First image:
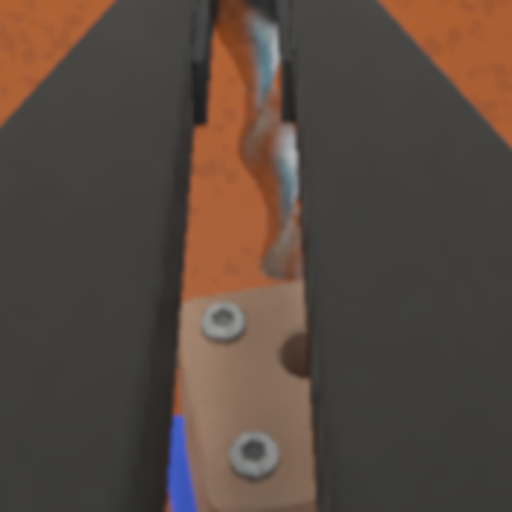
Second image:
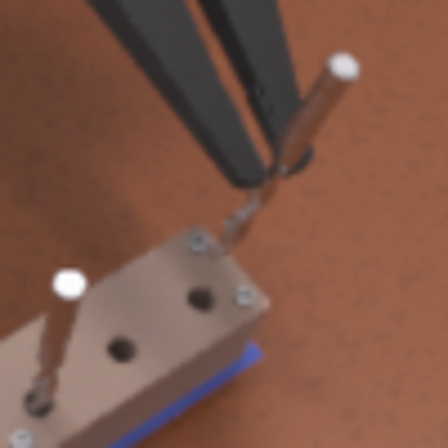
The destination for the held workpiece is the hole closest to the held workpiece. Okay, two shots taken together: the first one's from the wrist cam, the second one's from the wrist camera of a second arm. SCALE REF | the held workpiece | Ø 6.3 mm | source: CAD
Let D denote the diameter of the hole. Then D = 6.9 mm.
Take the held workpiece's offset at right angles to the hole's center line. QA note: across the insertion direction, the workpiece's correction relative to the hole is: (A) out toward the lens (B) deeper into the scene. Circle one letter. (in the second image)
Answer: A
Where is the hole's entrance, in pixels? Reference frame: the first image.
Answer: (308, 352)
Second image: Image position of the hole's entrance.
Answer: (201, 299)
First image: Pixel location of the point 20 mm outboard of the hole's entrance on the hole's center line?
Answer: (308, 227)
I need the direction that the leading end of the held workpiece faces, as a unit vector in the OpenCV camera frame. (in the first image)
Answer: [0.15, 0.84, 0.53]
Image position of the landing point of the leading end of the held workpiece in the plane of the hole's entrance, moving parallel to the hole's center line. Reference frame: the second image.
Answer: (203, 287)
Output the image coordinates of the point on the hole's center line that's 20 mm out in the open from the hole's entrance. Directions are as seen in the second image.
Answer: (220, 256)
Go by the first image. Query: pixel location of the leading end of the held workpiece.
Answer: (289, 270)
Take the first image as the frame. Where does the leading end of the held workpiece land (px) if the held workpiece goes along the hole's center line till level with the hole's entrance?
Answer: (291, 372)
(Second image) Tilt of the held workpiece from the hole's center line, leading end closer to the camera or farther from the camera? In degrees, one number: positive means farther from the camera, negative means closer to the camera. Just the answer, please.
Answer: -3
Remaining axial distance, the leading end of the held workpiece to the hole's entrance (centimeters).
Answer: 1.65 cm
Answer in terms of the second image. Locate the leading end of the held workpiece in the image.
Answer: (219, 252)
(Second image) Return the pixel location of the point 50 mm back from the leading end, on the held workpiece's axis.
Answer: (301, 128)
